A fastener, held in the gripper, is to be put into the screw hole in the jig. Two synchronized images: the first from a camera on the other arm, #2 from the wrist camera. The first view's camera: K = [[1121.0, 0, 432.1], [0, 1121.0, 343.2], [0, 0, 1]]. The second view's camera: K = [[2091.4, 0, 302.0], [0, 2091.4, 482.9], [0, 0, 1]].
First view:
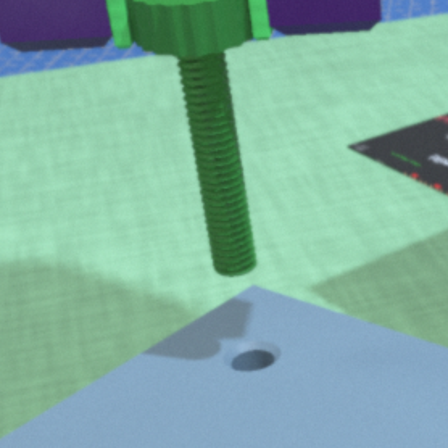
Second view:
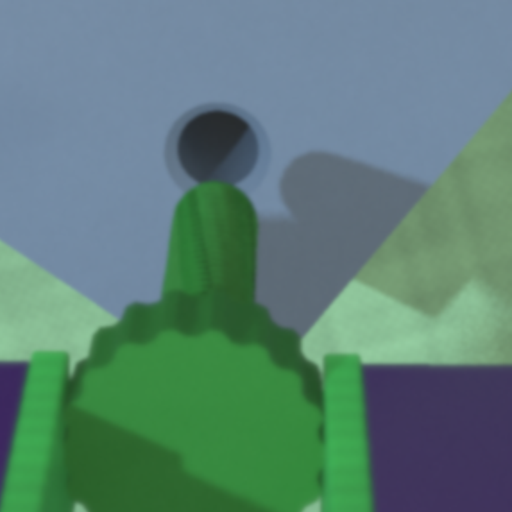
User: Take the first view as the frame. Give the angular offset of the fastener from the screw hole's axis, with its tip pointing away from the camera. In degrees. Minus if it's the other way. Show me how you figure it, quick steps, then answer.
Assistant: If it were straight, the fastener would be seen about 63° from end-on
It's seen about 60° from end-on
Its rear end leans 63 - 60 = 3° toward the camera, so its tip points away from the camera
=> 3

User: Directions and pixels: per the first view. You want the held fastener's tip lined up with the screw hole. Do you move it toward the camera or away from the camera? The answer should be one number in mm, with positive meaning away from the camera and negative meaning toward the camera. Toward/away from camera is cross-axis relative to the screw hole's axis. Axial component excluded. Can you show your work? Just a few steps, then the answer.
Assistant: The first view: tip at (235, 266), screw hole at (252, 355)
The second view: tip at (215, 220), screw hole at (217, 153)
Let g be the gap along the axis, d the offset away from the first view's camera, and s the offset to the right in the first view
s ≈ -0.3 mm
In the first view it looks 12.2 mm out along the axis: 0.86 g + 0.52 d = 12.2
In the second view it looks 4.5 mm out along the axis: 0.35 g + 0.9 d + 0.24 s = 4.5
Solving: g = 14.5 mm, d = -0.6 mm
=> 0.6

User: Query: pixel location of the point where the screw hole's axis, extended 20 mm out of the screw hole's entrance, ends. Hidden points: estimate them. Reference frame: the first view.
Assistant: (231, 227)

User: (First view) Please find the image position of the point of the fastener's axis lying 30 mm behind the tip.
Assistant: (199, 48)

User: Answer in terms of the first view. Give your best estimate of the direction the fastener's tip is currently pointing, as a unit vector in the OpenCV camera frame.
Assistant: [0.04, 0.82, 0.57]

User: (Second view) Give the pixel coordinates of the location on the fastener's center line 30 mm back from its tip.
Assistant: (198, 397)

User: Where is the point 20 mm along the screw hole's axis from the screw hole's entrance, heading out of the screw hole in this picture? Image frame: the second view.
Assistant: (210, 259)

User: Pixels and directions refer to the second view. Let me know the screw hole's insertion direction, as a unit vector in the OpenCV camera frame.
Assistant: [-0.01, -0.49, 0.87]

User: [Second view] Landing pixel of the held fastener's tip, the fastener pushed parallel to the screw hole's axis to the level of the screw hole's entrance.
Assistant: (220, 146)

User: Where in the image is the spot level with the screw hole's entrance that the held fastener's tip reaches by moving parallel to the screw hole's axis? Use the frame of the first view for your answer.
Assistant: (250, 358)

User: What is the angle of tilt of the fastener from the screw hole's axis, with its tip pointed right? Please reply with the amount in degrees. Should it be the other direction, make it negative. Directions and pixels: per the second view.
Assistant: 1

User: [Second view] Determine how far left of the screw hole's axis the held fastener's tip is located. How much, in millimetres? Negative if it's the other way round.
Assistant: -0.2

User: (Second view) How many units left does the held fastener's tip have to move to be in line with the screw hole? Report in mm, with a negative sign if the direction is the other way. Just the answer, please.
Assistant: 0.2

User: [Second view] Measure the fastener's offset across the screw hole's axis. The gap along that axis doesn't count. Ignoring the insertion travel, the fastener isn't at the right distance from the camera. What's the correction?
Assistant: Move it farther from the camera.

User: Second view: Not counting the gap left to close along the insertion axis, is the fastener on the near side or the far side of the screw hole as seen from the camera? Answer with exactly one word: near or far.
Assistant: near
